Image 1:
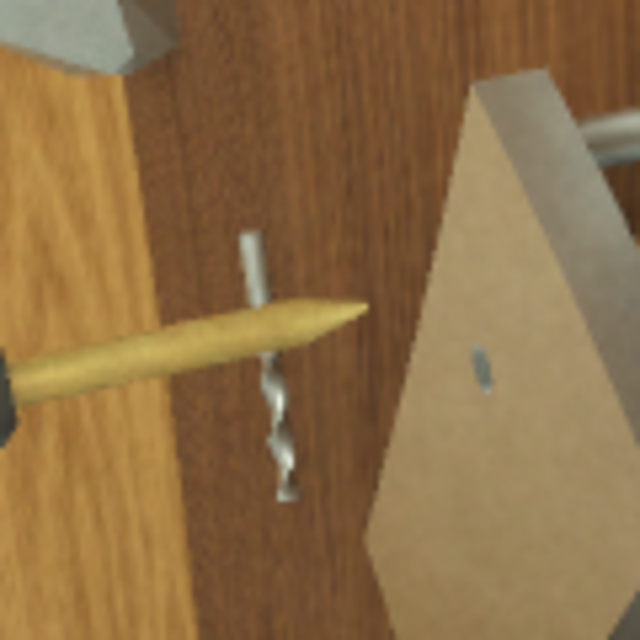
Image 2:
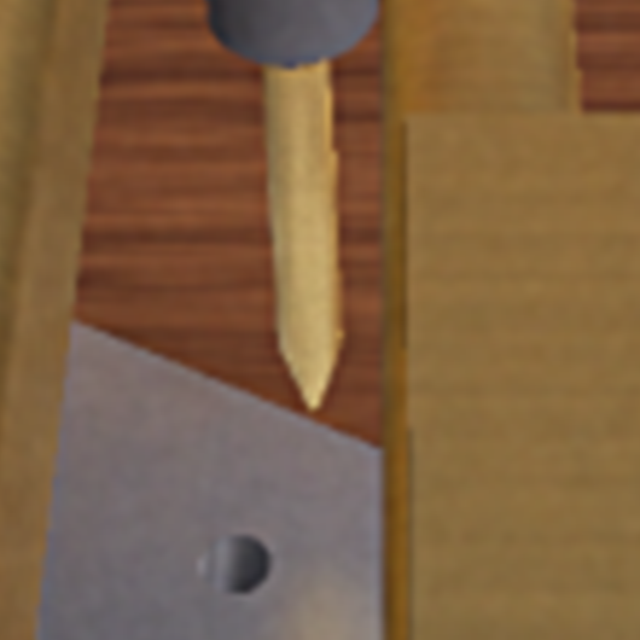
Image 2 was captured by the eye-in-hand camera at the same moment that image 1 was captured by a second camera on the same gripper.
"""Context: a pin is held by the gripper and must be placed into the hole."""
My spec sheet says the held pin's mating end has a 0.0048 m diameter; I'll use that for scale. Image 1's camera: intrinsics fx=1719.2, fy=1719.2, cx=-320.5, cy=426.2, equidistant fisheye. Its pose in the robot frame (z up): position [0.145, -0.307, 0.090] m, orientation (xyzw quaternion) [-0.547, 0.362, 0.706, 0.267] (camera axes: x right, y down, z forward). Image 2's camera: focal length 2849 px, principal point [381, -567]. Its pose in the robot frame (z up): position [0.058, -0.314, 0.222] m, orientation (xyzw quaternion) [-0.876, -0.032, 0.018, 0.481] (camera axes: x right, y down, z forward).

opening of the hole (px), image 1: [482, 368]
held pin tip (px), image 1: [367, 305]
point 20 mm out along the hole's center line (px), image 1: [296, 412]
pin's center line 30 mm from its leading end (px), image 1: [80, 369]
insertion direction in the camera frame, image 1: [0.97, -0.22, -0.14]
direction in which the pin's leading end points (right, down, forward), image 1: [0.96, -0.21, -0.20]
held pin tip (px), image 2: [313, 405]
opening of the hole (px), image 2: [236, 564]
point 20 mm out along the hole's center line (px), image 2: [228, 389]
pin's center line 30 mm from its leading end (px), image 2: [297, 108]
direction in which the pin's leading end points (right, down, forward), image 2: [0.03, 0.87, 0.49]
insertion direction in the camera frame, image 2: [0.00, 0.84, 0.54]
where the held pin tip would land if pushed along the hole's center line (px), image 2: [315, 488]
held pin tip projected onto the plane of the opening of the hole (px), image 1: [456, 285]
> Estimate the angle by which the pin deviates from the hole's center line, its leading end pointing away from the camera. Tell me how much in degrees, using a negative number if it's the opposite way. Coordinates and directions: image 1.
-3.3
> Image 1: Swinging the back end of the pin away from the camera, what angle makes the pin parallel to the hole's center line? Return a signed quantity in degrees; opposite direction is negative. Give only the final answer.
-3.3
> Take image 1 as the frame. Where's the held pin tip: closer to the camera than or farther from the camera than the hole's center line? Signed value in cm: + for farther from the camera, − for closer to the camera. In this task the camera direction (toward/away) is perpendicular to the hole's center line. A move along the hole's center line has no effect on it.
0.2
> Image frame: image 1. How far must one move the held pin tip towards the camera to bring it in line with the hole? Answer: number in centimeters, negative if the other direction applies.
0.2
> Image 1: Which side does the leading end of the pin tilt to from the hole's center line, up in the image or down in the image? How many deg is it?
down, 0.4 deg
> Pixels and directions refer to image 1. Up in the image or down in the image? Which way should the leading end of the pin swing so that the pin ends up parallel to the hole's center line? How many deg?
up, 0.4 deg
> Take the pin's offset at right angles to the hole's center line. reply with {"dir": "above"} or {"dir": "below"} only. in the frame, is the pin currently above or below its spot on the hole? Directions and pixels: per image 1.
{"dir": "above"}
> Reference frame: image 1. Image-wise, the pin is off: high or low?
High
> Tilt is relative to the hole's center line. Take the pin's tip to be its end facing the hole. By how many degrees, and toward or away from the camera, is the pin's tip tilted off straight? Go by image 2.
3.1 degrees, toward the camera.
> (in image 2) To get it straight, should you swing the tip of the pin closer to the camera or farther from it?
farther
